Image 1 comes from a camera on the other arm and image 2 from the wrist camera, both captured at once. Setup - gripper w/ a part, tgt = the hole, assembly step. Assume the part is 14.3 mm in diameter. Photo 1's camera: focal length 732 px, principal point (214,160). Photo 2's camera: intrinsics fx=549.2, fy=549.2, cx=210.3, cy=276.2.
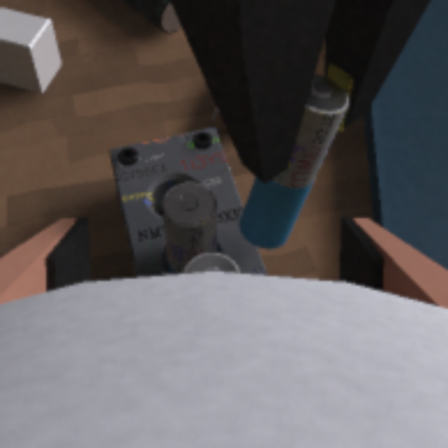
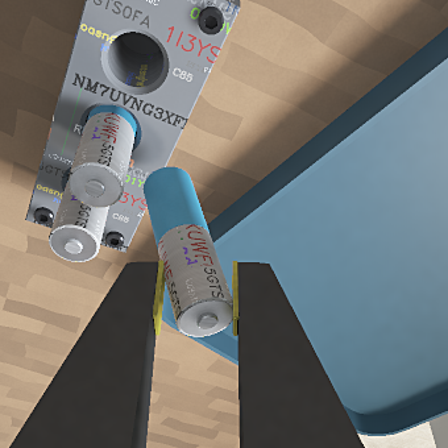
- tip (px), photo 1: (263,229)
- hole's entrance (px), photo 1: (174,196)
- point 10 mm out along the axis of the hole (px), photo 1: (173,176)
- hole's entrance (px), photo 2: (135,63)
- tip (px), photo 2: (167,186)
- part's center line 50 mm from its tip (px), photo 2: (206,318)
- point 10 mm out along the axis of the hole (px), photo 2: (130,80)
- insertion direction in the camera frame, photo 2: [0.02, -0.71, 0.70]
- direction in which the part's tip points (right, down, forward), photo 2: [-0.23, -0.72, 0.65]
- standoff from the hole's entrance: 12 mm
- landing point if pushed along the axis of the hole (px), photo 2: (170,163)
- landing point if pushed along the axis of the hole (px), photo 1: (261,251)
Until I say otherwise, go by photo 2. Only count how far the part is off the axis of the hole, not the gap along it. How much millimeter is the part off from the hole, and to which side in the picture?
15 mm to the right
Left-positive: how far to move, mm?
15 mm
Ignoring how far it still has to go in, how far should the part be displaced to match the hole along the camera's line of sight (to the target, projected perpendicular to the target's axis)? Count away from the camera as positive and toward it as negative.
-29 mm
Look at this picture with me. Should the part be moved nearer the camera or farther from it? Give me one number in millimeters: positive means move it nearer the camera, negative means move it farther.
+29 mm
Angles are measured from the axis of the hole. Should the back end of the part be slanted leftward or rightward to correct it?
It should be slanted leftward.
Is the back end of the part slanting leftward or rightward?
It slants rightward.
